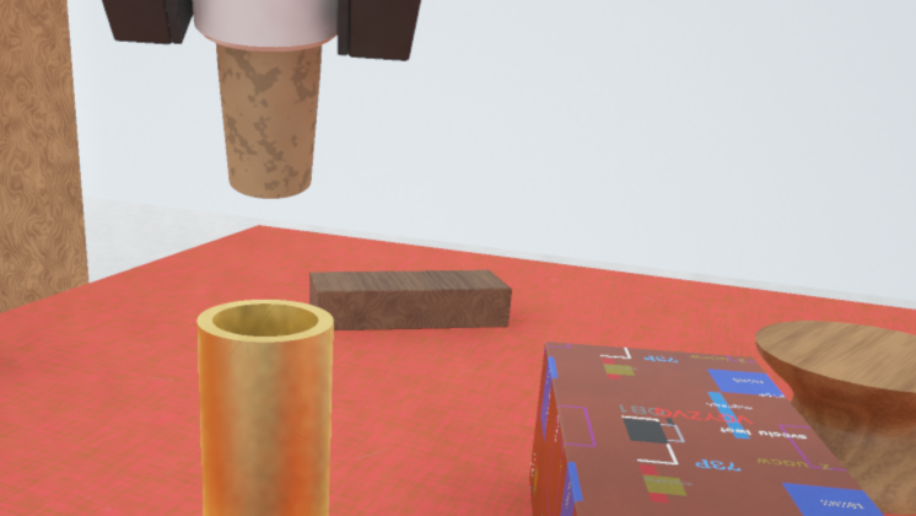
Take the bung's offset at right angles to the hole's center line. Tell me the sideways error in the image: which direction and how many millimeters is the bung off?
Right, 1 mm
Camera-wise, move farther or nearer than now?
Nearer
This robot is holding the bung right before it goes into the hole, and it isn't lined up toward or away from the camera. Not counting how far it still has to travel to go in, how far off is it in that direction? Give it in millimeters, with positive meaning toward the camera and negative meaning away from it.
-17 mm
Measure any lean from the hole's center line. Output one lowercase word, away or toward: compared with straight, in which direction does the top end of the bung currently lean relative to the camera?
toward
